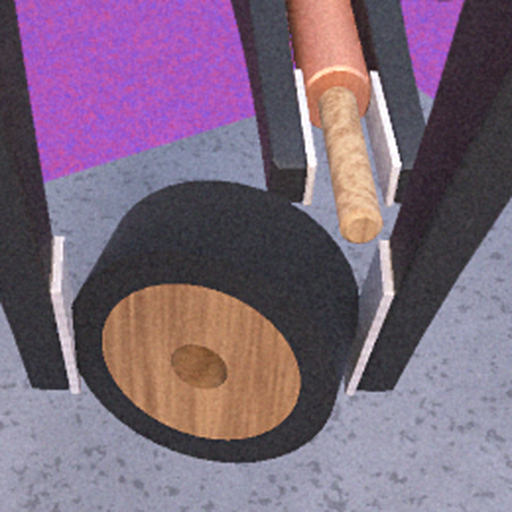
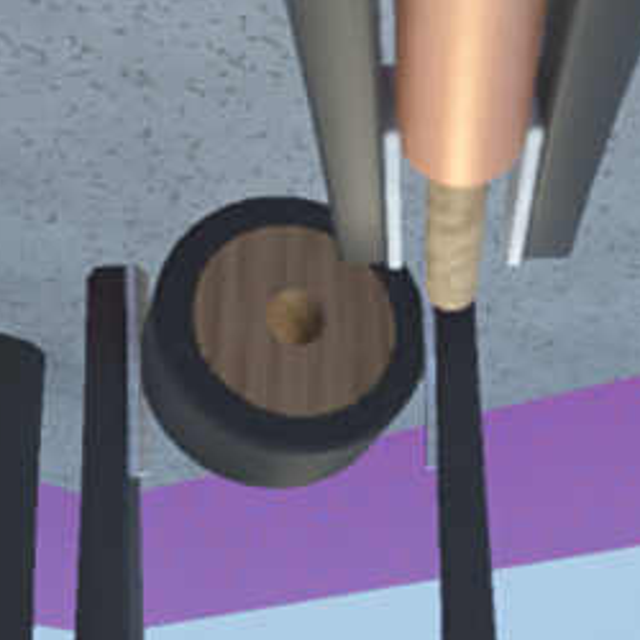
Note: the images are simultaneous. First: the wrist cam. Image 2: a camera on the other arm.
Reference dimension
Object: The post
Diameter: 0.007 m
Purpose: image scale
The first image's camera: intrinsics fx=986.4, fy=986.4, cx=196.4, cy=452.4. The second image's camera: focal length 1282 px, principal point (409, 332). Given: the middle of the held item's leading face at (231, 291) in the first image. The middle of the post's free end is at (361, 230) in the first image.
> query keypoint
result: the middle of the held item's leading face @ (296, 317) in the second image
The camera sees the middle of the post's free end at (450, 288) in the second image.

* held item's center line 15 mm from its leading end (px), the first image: (204, 355)
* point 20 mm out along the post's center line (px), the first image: (378, 313)
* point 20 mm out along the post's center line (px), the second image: (447, 345)
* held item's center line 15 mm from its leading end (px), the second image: (274, 356)
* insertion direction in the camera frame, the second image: [0.00, -0.38, -0.92]
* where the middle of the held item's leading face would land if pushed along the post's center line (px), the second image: (287, 279)
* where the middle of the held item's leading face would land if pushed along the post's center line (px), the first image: (228, 239)
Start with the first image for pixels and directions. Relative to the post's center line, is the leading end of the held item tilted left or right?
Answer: right
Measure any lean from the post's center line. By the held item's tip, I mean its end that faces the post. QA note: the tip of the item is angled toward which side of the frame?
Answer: Right
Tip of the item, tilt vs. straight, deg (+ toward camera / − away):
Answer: -4°
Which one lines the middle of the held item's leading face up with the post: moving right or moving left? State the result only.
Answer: right
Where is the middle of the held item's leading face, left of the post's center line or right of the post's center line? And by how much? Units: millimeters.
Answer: left, 22 mm
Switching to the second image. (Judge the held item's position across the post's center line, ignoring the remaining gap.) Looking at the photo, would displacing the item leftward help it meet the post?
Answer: No
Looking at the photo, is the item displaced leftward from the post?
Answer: Yes
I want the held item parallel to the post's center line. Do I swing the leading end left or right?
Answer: left
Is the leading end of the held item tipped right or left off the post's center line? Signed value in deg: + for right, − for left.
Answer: 18
